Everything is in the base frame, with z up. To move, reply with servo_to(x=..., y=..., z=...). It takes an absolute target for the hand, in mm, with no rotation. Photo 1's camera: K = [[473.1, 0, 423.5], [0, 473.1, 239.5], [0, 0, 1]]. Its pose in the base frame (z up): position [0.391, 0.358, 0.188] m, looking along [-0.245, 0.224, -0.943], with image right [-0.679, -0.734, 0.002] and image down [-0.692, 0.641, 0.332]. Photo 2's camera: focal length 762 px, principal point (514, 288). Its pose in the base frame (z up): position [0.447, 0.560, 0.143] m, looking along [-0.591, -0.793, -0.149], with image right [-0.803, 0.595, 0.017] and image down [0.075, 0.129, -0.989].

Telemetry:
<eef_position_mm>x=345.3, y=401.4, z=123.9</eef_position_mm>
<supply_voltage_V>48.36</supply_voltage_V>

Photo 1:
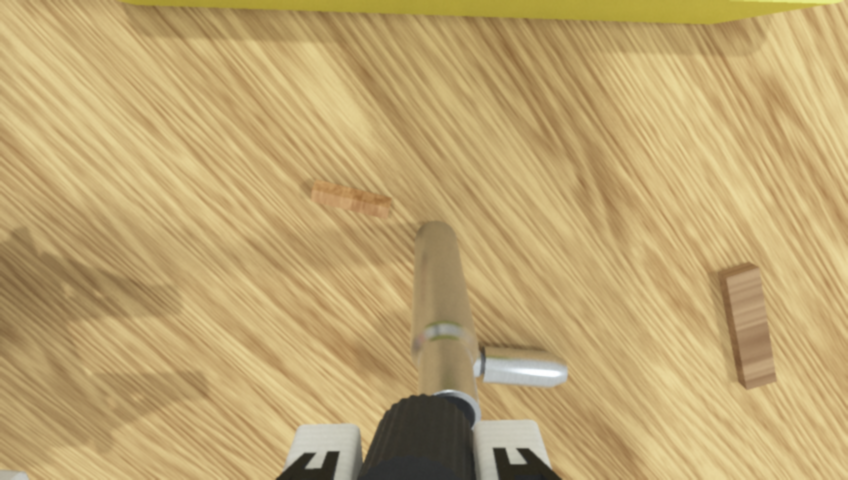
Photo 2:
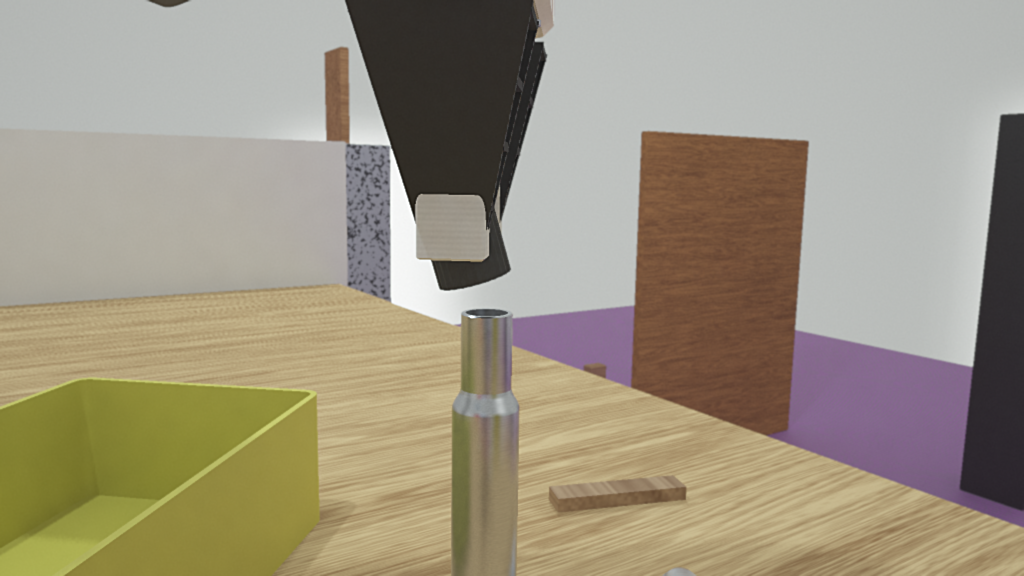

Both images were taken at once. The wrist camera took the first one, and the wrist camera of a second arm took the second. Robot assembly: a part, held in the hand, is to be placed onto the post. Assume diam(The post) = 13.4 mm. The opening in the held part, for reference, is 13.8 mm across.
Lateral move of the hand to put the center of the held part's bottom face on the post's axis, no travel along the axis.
servo_to(x=340.1, y=399.2, z=123.9)
